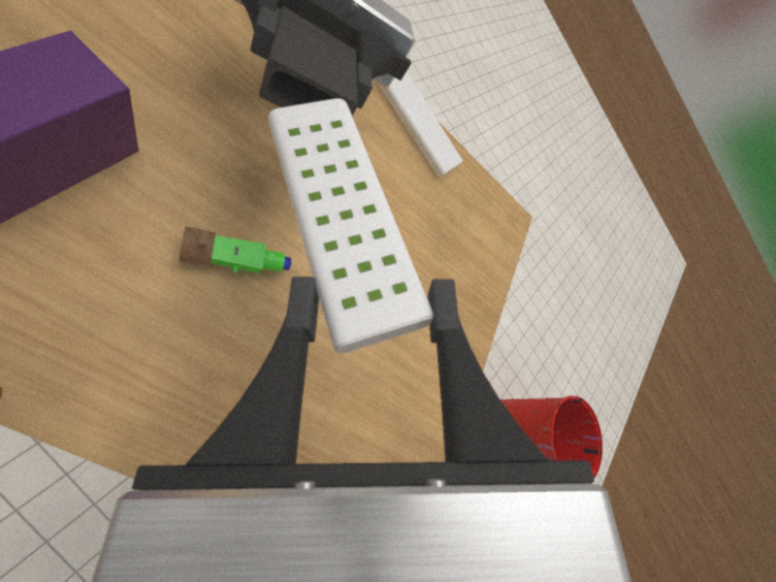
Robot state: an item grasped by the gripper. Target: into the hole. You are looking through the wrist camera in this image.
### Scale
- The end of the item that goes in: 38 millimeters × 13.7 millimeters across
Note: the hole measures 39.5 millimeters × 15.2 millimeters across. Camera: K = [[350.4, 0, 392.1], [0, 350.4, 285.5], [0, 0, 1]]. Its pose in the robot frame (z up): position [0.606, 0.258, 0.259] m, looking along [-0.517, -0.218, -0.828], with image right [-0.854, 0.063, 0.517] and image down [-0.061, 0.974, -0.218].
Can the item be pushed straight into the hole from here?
No. Tilt the item's rear end 17° to the left and 5° nearer to the camera, pivoting on its tip. Turn it 29° clockwise, as seen from its rear end. Then guide it straight in.
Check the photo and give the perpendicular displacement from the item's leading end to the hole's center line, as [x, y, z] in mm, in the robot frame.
[0.2, 0.0, -0.2]
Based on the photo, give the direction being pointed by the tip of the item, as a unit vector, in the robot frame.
[0.15, -0.95, -0.28]
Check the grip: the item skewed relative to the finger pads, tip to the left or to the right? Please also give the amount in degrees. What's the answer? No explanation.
left, 19°
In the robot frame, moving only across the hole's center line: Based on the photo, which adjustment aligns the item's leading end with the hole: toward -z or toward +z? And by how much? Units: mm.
-z, 0.2 mm
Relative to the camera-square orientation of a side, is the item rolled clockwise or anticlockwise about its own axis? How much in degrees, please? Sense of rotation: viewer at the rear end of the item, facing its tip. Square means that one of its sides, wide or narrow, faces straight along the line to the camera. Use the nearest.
clockwise, 9°
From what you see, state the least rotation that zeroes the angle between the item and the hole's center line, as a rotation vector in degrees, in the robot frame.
[1, 5, -17]
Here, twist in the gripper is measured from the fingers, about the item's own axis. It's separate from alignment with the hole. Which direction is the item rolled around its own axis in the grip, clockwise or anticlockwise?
clockwise
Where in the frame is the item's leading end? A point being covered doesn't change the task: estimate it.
(308, 114)
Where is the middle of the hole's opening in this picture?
(309, 100)
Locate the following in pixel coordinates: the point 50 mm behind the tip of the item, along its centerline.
(337, 196)
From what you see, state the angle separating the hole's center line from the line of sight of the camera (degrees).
31°
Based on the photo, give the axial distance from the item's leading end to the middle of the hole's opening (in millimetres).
12.1 mm
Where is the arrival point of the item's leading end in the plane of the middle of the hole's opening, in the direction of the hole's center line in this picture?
(309, 100)
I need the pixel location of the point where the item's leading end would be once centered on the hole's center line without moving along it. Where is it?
(308, 115)
